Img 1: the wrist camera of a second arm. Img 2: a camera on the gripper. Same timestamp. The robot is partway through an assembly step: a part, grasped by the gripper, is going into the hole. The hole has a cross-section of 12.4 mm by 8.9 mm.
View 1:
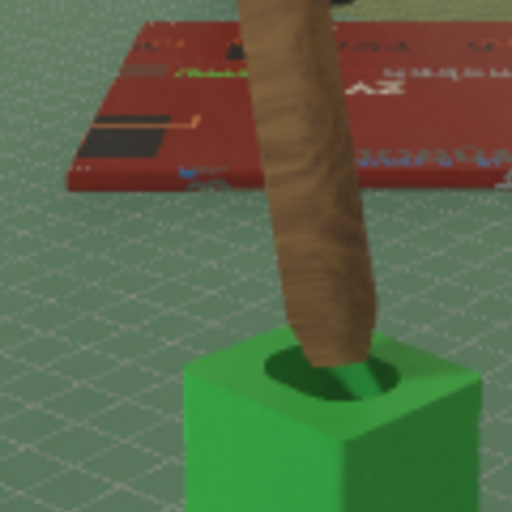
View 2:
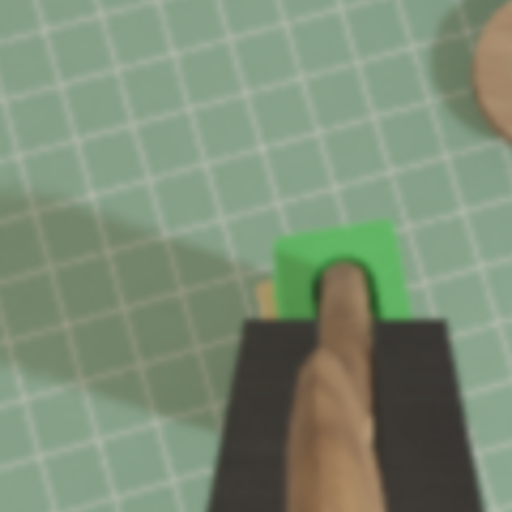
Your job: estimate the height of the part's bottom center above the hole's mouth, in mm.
1.1
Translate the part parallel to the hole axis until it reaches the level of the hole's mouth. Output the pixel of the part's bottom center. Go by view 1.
(340, 375)
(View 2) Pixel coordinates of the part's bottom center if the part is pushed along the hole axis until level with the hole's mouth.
(345, 293)
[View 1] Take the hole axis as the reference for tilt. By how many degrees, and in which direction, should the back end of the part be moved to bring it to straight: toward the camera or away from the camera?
19°, toward the camera
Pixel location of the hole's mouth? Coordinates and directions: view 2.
(346, 300)
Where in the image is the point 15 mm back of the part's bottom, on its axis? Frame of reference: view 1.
(311, 182)
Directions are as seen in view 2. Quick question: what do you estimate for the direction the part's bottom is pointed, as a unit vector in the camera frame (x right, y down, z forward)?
[0.00, -0.23, 0.97]
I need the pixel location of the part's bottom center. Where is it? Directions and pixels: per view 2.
(345, 291)
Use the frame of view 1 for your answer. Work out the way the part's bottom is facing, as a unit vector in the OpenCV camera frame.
[0.17, 0.98, -0.08]
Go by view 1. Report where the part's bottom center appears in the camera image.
(340, 362)
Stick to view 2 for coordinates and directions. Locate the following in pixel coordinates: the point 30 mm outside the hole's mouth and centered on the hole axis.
(358, 249)
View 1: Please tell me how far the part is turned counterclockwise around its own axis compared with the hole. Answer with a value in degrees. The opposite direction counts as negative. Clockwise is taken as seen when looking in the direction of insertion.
-3
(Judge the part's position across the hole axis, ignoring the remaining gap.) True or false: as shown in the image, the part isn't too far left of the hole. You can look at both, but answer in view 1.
True
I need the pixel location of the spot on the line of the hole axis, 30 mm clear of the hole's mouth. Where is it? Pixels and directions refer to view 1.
(330, 20)
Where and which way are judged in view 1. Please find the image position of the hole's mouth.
(331, 371)
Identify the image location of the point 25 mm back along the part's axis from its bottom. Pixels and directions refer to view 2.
(345, 325)
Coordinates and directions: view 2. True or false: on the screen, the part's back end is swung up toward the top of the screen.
False
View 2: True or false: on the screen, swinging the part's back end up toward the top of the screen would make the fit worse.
False
